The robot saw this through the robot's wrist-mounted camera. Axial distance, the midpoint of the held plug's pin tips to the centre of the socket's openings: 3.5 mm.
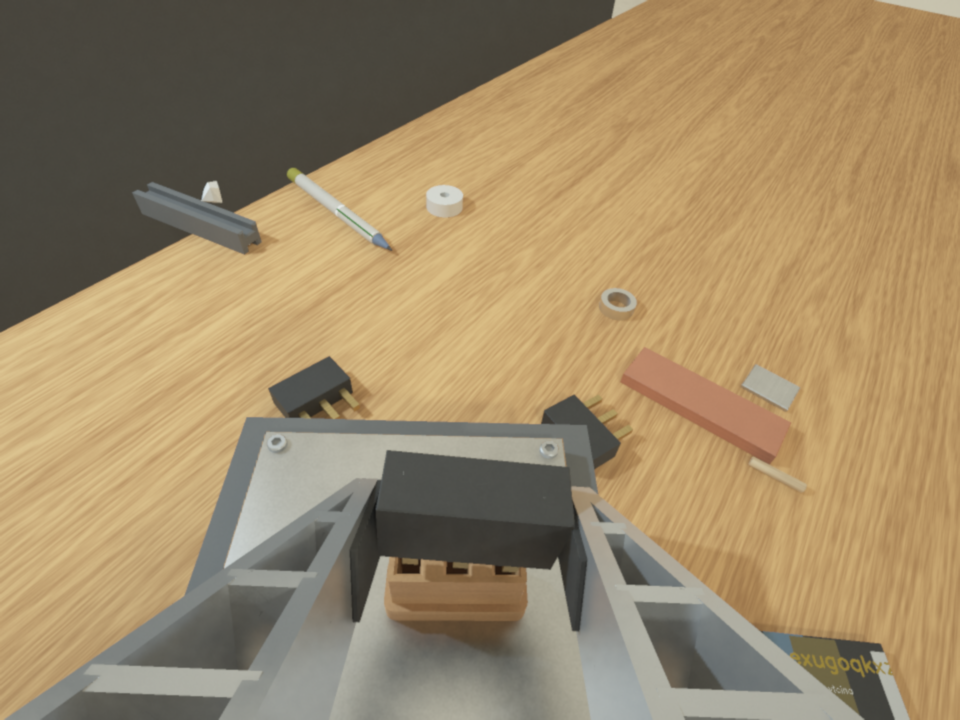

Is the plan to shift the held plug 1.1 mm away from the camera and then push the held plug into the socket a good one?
Not yet. Swing the held plug's top 4° left, pivoting on its lower end. Turn it 2° counterclockwise, as seen from its top. Then make that move, and guide it straight in.
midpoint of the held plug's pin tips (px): (460, 560)
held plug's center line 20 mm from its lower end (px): (469, 523)
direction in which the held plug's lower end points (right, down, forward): [-0.12, 0.66, 0.74]
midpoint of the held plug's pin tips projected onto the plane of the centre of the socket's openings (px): (460, 566)
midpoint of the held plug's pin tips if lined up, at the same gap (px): (458, 556)
